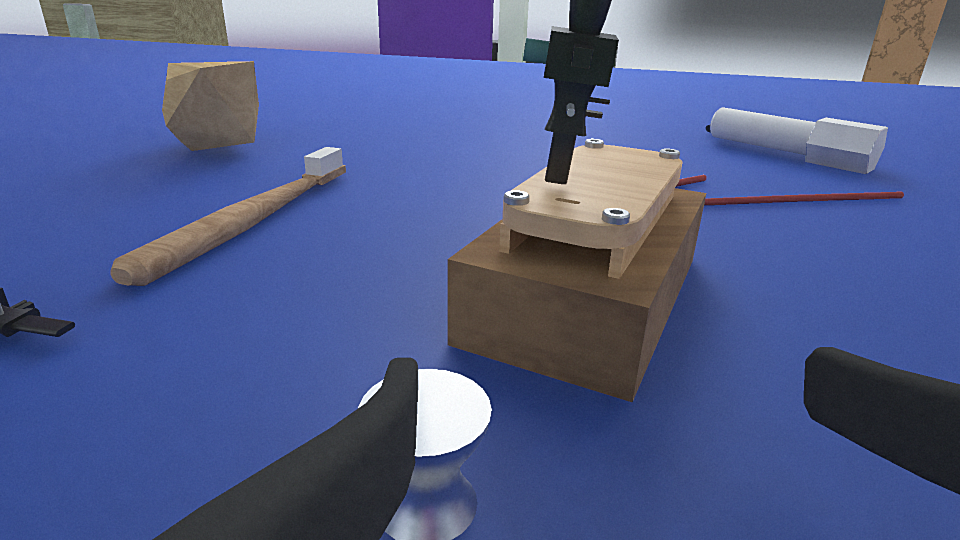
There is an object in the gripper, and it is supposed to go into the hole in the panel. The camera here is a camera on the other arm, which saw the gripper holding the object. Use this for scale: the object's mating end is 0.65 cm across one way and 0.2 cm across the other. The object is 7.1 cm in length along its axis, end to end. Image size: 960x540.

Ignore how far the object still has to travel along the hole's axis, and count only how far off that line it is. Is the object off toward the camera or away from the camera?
away from the camera

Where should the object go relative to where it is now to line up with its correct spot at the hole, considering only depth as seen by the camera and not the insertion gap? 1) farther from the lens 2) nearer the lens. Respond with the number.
2

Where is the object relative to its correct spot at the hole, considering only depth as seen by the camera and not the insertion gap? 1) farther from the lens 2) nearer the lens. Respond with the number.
1

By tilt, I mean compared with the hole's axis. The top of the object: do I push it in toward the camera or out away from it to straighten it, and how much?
Out away from the camera, 3.0 degrees

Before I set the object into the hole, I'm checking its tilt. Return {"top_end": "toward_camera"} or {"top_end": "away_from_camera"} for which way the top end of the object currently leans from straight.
{"top_end": "toward_camera"}

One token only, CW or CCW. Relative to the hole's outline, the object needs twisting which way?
CW

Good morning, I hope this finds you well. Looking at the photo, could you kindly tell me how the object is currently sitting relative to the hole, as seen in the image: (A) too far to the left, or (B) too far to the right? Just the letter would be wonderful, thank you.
A

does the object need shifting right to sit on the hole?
yes

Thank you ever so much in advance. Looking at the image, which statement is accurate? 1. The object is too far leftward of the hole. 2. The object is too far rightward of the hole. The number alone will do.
1

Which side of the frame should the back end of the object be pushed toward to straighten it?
Left

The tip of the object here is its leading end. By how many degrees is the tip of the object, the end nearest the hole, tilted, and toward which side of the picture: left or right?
5.7° to the left

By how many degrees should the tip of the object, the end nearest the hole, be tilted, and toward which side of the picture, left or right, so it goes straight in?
5.7° to the right
